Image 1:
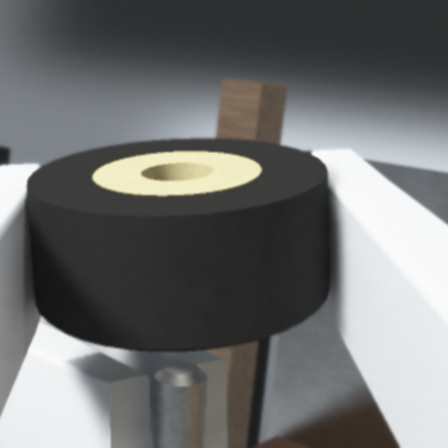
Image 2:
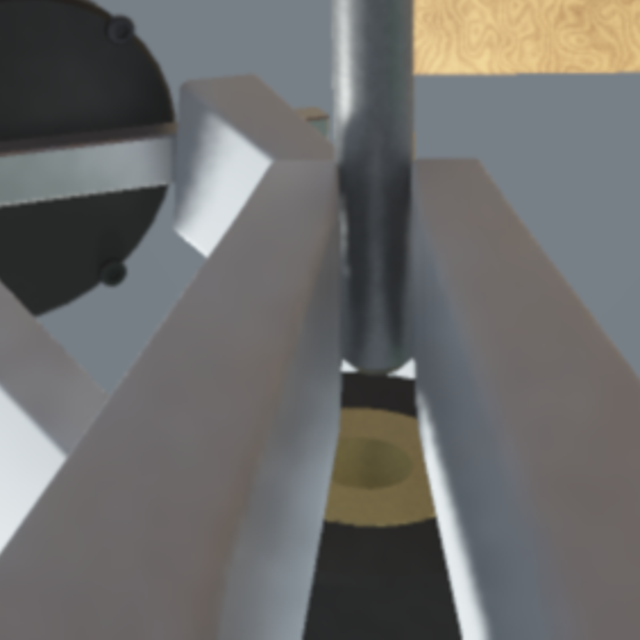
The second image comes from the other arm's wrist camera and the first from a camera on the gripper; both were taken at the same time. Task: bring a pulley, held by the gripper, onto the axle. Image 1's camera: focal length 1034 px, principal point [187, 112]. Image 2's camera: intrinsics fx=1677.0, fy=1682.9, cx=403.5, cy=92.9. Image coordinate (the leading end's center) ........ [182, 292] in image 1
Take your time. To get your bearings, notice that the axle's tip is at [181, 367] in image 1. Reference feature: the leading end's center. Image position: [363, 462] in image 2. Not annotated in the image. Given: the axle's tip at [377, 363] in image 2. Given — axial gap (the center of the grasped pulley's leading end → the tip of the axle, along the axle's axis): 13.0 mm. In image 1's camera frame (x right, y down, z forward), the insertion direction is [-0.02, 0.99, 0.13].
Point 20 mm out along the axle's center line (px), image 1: [184, 241]
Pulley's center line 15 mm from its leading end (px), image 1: [178, 195]
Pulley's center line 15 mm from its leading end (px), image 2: [353, 582]
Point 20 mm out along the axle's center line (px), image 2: [380, 532]
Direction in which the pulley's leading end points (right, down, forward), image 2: [0.08, -0.95, -0.31]
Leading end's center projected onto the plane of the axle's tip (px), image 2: [361, 352]
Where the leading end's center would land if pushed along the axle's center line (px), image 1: [180, 375]
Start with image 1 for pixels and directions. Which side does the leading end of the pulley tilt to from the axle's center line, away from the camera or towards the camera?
Away
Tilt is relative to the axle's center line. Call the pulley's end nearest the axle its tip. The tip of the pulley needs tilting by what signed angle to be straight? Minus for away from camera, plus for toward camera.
+4°
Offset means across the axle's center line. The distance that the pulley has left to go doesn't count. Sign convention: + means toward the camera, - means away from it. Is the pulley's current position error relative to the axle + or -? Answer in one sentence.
The error is +.
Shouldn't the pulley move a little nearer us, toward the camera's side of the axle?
No
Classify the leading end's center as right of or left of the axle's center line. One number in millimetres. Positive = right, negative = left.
0.0
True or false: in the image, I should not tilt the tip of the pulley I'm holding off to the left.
False
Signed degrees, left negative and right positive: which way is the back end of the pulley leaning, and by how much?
-4°
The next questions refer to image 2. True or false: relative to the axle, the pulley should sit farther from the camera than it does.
False
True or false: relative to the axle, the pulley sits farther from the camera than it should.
True
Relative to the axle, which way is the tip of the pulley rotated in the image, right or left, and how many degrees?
Right, 5 degrees
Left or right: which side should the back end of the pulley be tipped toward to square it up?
Right
